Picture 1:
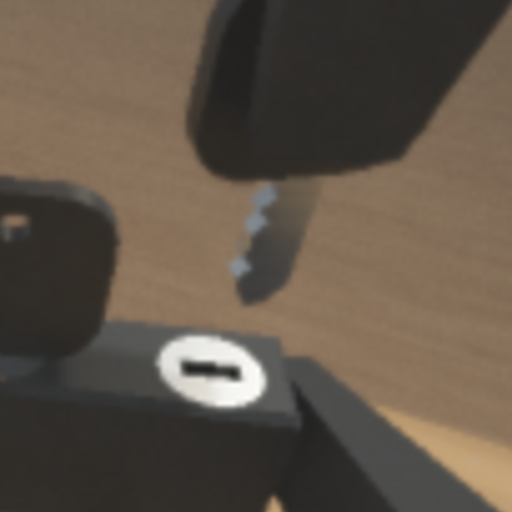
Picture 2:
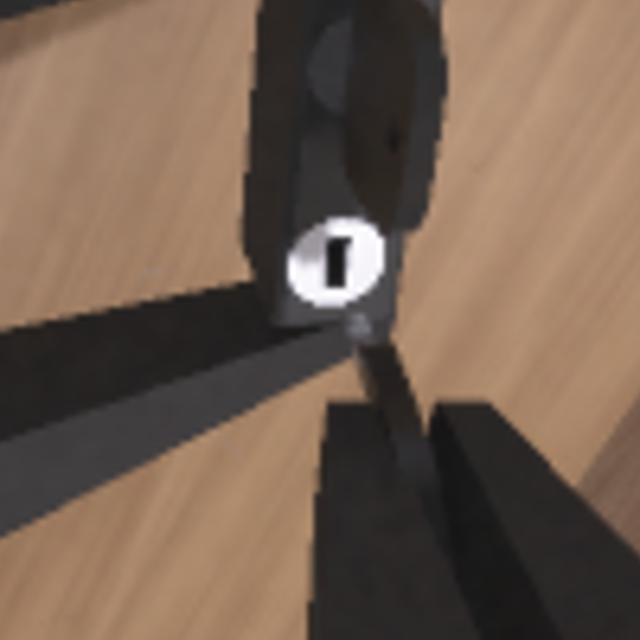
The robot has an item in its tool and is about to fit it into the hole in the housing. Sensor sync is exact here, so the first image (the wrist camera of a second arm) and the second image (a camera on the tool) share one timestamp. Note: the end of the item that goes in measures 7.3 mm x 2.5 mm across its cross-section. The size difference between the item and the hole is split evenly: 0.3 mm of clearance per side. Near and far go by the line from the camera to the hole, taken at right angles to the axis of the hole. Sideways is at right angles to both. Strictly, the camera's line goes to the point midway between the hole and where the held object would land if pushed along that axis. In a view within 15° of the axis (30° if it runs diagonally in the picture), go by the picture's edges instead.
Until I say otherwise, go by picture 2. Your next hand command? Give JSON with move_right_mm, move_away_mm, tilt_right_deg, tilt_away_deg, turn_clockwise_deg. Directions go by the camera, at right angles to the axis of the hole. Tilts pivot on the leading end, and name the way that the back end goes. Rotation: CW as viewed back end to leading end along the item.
{"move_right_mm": 1.3, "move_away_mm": -0.8, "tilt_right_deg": 3, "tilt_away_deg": 3, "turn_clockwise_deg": 15}
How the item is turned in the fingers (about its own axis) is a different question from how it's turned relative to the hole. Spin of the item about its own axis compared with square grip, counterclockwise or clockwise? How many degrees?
counterclockwise, 15°
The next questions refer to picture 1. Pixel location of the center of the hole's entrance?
(210, 370)
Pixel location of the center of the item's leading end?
(247, 298)
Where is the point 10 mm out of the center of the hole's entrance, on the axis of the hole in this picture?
(229, 312)
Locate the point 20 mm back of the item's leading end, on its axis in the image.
(291, 167)
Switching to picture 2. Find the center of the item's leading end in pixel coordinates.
(354, 322)
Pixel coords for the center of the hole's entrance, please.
(336, 262)
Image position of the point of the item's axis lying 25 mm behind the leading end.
(393, 435)
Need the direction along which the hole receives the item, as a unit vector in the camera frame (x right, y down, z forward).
[-0.08, -0.57, 0.82]
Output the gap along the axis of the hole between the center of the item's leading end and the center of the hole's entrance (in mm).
13.1 mm
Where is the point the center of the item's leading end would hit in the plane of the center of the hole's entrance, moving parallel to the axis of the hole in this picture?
(329, 271)
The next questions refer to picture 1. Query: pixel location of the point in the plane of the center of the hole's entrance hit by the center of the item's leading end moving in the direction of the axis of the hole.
(222, 375)
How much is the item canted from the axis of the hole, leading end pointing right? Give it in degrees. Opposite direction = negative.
0
